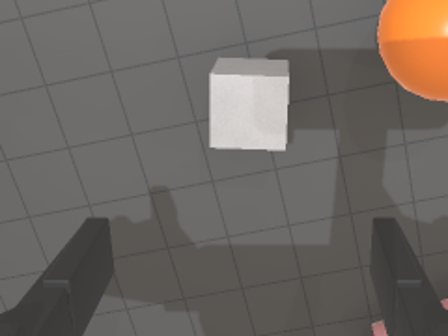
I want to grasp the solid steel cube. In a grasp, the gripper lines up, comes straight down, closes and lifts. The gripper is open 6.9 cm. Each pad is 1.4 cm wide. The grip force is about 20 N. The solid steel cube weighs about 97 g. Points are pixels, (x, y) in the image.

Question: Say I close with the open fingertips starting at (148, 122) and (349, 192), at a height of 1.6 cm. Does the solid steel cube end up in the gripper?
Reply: No.
